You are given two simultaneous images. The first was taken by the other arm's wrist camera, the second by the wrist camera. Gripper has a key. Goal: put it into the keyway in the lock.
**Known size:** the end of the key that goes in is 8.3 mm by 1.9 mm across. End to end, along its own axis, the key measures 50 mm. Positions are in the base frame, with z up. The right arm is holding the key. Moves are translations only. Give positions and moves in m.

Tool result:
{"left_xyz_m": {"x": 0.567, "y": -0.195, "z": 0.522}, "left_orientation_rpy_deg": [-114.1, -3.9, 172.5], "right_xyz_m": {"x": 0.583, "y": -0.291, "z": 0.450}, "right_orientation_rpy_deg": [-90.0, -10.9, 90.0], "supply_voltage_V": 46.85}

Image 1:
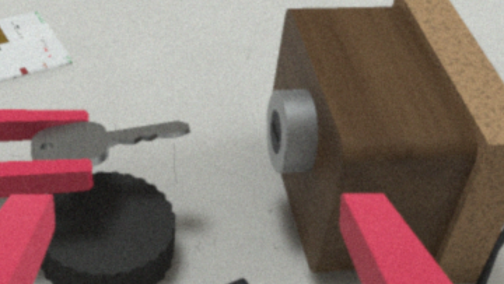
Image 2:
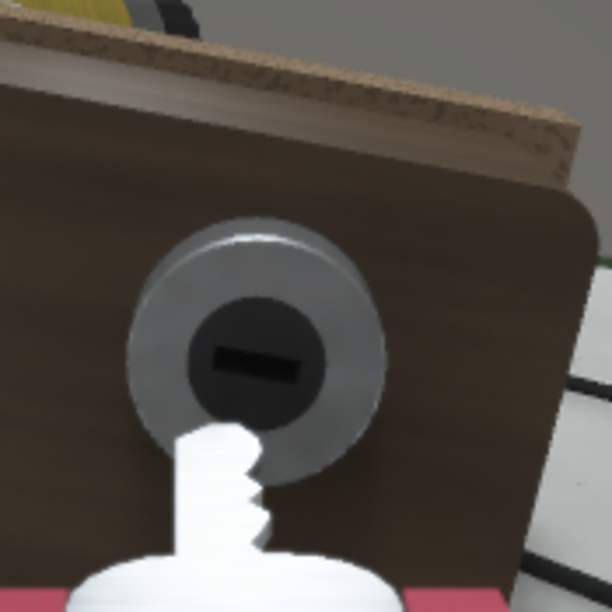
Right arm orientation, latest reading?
[-90.0, -10.9, 90.0]
